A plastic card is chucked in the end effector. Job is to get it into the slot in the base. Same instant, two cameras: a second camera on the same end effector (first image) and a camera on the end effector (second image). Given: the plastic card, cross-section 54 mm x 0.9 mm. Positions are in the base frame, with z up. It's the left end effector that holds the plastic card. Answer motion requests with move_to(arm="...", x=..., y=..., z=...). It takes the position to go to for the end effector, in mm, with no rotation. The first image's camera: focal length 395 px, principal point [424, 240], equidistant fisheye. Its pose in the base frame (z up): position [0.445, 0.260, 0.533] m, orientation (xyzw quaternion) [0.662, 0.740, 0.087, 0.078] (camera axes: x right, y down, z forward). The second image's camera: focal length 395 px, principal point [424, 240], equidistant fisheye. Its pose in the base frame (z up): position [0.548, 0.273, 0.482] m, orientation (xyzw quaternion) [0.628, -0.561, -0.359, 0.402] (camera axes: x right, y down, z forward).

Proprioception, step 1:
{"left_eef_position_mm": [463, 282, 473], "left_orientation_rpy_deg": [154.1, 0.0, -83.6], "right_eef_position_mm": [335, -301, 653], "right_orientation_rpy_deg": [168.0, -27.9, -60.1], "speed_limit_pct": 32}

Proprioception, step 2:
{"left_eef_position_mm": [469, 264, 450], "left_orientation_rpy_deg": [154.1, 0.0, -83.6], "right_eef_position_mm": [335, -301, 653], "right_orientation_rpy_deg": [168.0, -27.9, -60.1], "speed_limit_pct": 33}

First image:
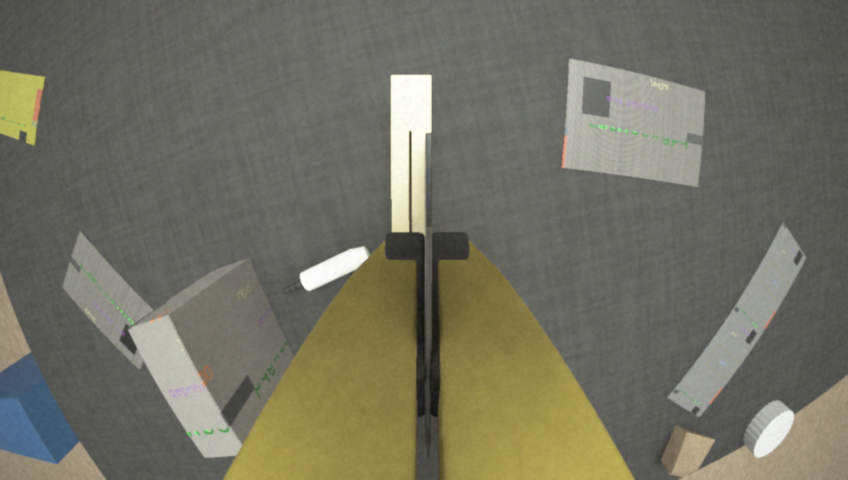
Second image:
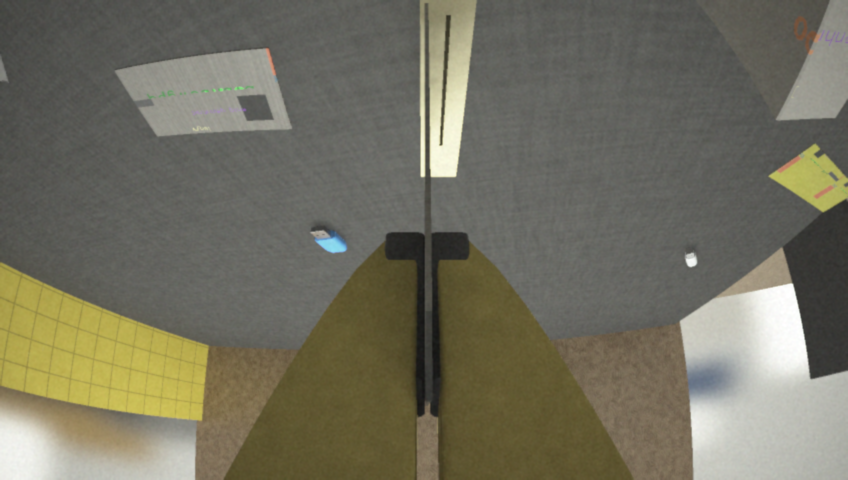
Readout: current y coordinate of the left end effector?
264

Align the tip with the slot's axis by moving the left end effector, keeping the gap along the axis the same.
move_to(arm="left", x=466, y=258, z=450)

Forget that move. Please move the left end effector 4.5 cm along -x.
move_to(arm="left", x=424, y=264, z=450)
